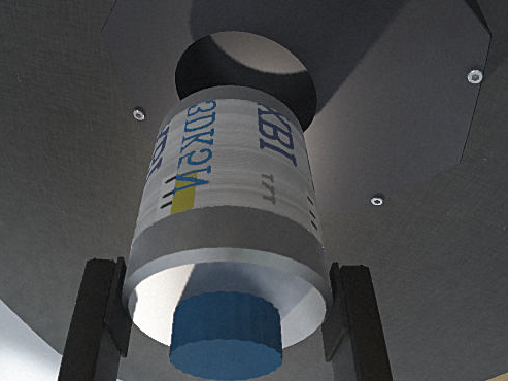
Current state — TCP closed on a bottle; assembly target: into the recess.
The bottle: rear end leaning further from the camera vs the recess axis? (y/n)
No
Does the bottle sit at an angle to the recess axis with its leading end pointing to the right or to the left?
Left
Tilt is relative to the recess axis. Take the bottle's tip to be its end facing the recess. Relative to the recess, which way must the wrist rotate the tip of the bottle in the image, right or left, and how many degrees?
Right, 12 degrees
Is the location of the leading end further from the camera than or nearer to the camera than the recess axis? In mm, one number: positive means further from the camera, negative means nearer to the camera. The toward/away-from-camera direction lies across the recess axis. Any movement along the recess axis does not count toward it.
9.5
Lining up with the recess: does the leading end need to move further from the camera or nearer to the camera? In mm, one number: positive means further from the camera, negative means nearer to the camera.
-9.5
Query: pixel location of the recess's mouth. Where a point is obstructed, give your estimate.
(243, 95)
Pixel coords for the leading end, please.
(230, 146)
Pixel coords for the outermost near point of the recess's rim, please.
(266, 38)
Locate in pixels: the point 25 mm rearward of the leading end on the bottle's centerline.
(229, 195)
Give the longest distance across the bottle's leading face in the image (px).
135
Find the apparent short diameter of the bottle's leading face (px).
106
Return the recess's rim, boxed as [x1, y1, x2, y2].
[175, 31, 317, 147]
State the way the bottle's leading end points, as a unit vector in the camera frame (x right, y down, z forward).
[0.00, -0.67, 0.75]
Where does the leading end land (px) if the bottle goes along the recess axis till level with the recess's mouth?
(243, 114)
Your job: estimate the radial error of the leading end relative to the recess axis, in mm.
9.9
